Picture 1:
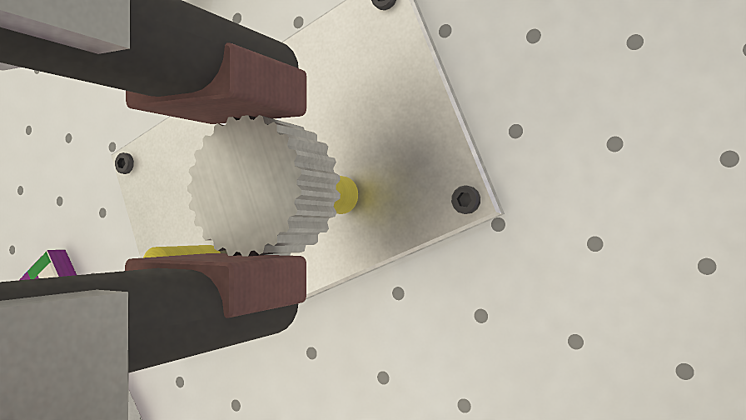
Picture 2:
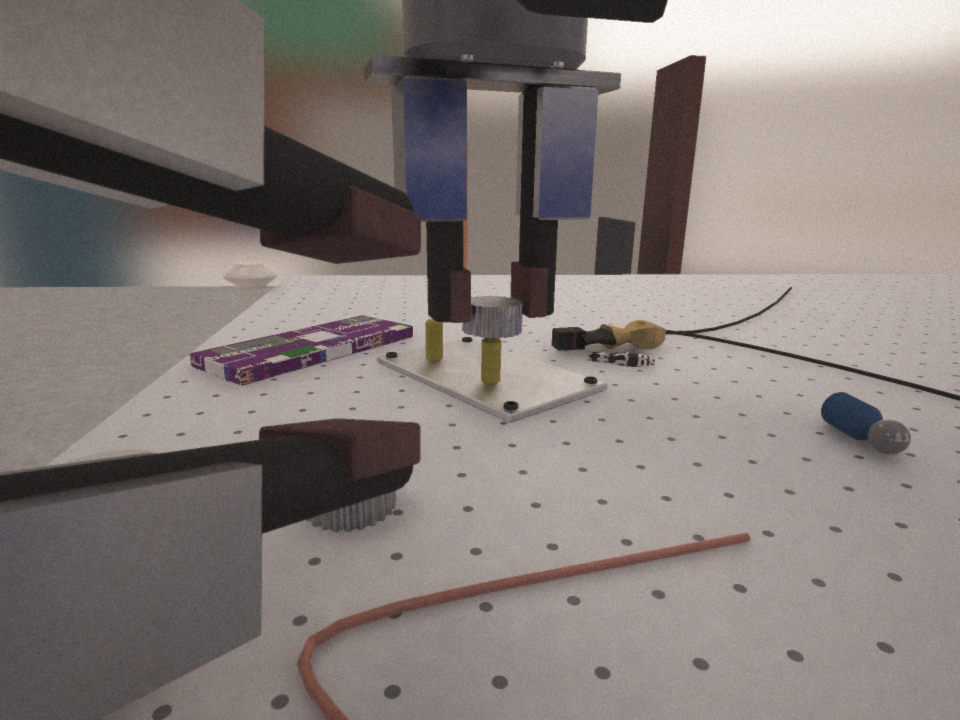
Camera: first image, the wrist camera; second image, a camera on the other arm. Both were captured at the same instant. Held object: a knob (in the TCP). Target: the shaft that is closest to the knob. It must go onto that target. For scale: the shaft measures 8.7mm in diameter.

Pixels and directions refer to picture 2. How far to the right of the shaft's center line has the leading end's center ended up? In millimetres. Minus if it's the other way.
0.1
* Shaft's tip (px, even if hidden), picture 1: [292, 190]
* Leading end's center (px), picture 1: [284, 189]
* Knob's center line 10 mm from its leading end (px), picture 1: [252, 186]
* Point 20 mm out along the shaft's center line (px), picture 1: [226, 185]
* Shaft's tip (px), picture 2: [491, 337]
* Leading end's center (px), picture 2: [491, 330]
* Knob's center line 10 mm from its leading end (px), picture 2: [492, 308]
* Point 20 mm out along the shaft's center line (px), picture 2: [492, 292]
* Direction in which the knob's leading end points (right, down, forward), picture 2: [-0.03, 0.96, 0.29]
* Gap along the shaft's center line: 2.9 mm
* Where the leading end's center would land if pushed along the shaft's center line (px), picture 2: [491, 337]
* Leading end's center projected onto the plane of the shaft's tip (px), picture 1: [292, 190]

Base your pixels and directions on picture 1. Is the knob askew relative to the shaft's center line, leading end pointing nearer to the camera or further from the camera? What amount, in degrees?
Nearer, 0.1°
